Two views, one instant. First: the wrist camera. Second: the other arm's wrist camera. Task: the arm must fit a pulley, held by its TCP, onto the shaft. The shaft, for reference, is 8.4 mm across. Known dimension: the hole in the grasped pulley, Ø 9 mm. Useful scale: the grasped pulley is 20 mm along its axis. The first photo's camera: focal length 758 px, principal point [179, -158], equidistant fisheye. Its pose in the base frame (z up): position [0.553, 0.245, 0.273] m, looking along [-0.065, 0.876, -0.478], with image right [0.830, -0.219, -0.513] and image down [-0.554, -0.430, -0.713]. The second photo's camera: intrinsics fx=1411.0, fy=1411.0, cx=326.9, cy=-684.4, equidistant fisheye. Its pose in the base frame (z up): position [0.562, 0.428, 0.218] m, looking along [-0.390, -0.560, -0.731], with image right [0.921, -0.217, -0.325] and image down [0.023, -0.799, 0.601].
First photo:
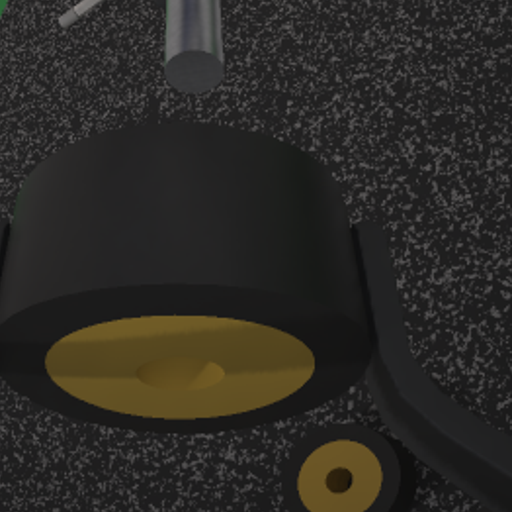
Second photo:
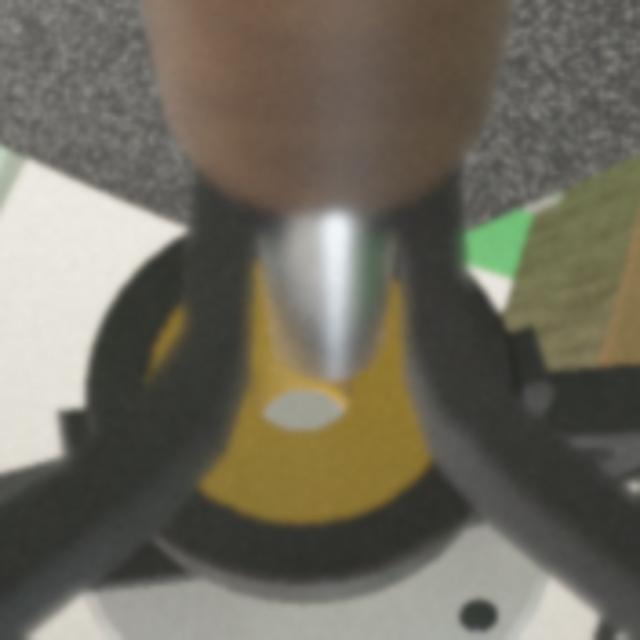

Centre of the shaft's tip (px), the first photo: [194, 72]
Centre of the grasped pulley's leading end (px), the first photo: [180, 225]
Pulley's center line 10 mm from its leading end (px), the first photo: [180, 296]
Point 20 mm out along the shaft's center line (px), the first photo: [195, 183]
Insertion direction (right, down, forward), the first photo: [0.00, -0.44, 0.90]
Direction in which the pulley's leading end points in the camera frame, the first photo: [0.00, -0.44, 0.90]
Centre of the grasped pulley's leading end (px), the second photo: [301, 384]
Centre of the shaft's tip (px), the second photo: [327, 330]
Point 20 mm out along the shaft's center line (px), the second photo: [327, 391]
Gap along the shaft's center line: 24.8 mm
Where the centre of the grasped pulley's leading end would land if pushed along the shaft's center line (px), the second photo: [296, 307]
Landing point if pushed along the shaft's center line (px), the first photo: [181, 83]

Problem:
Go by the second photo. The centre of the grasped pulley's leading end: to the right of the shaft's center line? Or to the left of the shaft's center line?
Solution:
Left

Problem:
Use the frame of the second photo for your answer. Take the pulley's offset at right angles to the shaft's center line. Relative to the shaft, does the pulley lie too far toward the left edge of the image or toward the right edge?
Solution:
It lies too far toward the left edge.

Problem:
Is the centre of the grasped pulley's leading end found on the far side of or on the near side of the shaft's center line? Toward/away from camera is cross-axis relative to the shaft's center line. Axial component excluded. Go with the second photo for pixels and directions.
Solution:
Far side
